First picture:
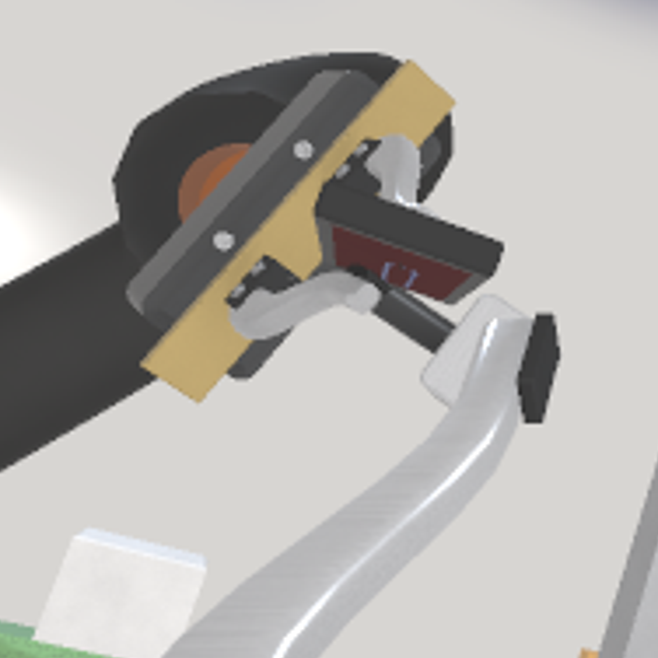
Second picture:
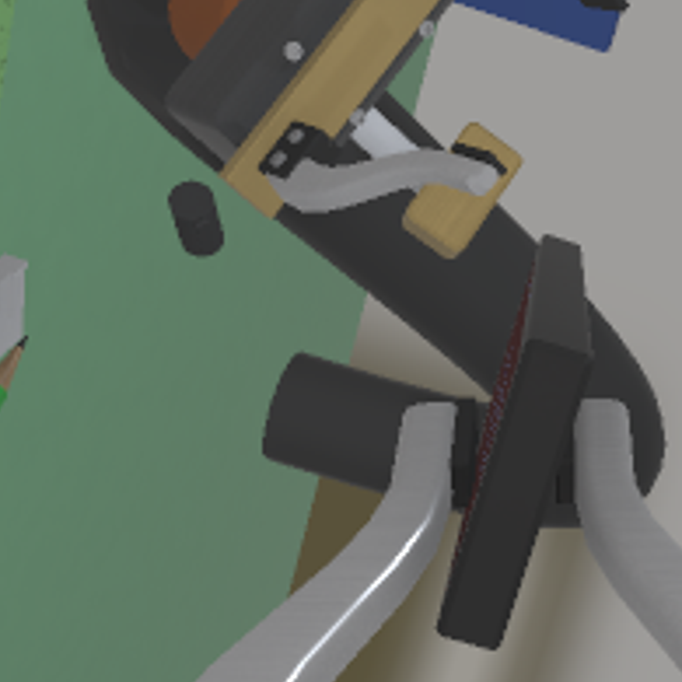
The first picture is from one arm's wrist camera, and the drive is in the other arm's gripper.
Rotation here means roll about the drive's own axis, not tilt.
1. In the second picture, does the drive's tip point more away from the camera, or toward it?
Away
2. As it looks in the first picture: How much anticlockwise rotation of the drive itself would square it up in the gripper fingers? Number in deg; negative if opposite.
-19
